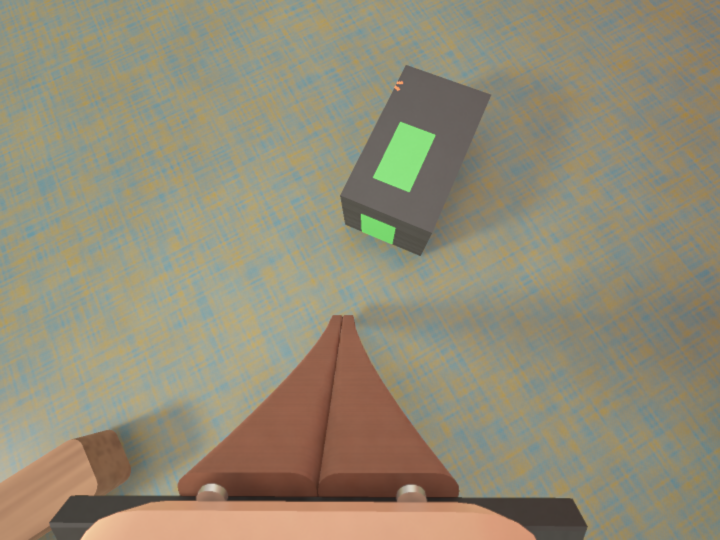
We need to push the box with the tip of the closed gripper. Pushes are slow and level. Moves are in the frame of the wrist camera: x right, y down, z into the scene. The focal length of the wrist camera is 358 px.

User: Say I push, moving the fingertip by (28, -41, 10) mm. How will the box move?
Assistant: It slides, and turns counterclockwise by about 10° (seen from above).

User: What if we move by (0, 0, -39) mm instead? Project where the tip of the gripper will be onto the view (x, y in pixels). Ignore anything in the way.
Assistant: (336, 340)

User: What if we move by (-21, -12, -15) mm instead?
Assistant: (280, 293)

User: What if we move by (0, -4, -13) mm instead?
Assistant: (341, 316)

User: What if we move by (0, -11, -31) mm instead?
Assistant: (338, 301)
